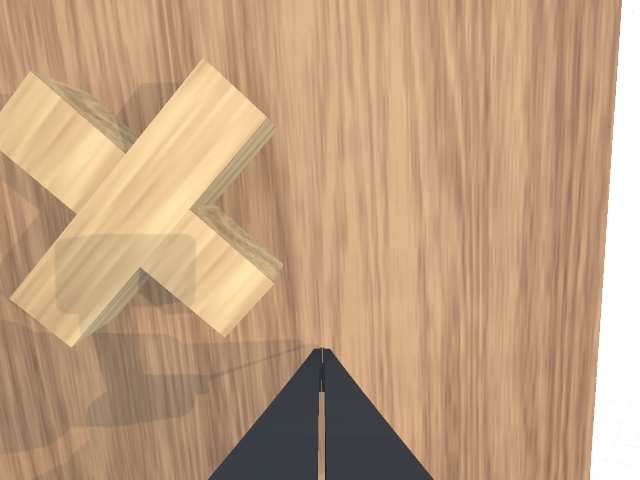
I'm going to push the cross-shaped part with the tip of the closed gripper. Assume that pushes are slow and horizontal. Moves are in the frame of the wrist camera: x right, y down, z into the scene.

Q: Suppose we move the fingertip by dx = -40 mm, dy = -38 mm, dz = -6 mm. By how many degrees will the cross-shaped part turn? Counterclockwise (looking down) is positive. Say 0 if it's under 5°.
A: 0

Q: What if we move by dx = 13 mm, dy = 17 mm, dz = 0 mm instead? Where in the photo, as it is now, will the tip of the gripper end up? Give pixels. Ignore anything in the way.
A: (351, 390)

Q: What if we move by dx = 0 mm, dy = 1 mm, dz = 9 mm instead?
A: (321, 348)
